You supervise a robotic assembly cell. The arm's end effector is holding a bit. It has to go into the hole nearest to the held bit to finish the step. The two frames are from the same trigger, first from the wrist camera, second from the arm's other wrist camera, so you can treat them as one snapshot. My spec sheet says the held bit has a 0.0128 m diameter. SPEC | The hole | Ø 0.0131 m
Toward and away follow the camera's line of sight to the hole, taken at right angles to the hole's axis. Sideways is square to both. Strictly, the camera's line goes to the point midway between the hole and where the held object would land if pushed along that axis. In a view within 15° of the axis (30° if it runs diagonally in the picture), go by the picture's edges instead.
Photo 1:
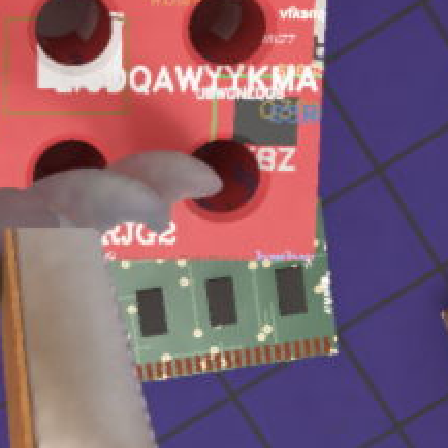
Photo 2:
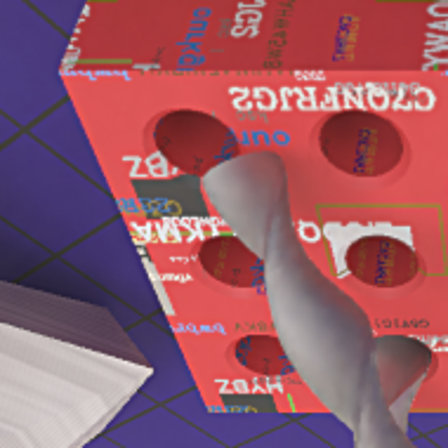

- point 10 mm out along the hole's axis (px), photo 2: (183, 195)
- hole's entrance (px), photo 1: (224, 178)
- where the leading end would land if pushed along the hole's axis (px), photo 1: (179, 174)
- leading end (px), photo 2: (240, 169)
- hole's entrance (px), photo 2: (195, 150)
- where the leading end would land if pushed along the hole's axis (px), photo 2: (244, 154)
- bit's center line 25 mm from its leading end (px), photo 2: (303, 290)
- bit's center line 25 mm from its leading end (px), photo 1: (137, 196)
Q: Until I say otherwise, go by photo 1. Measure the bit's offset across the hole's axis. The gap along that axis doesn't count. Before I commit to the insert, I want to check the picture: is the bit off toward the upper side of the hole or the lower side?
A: It's off toward the upper side in the picture.
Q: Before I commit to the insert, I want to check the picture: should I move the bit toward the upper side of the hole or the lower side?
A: Move it toward the lower side in the picture.
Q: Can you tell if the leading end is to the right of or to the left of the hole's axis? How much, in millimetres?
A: left, 7.5 mm
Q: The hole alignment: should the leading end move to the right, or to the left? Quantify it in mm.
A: right, 7.5 mm
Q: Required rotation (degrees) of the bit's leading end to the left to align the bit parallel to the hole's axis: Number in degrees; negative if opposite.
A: 28
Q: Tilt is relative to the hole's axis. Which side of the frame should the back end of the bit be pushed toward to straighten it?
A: Right
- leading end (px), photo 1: (184, 180)
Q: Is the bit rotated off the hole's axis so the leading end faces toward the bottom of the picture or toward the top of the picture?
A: down
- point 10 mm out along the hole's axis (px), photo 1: (239, 194)
